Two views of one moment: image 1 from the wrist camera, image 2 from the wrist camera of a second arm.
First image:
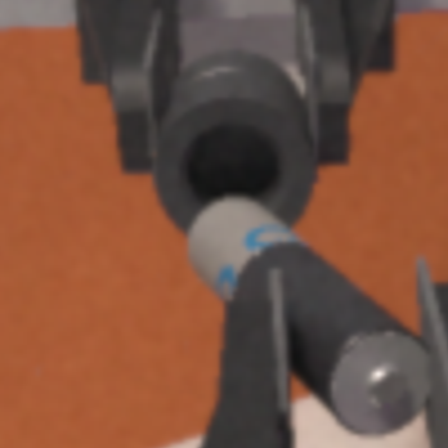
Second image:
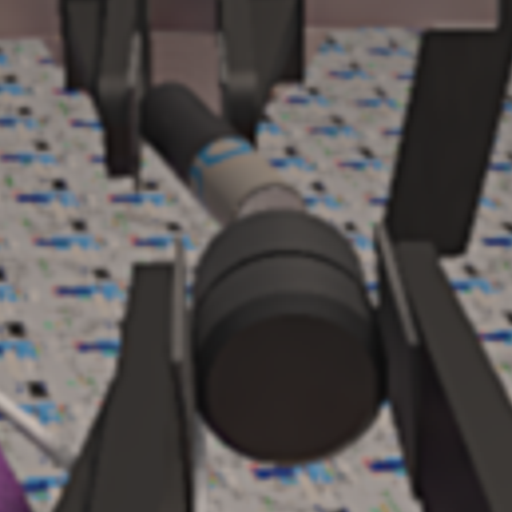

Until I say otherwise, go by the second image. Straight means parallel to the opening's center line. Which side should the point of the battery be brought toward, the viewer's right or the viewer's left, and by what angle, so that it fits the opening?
The viewer's left, 17.6°
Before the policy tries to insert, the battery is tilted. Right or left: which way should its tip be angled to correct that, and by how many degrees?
Left, 17.6 degrees
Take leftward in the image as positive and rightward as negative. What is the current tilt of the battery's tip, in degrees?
-17.6°
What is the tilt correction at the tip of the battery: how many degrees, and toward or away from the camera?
4.2° toward the camera
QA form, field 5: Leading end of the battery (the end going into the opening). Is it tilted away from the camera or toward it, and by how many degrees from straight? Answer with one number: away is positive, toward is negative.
4.2°
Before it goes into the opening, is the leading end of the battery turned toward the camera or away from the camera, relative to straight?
away
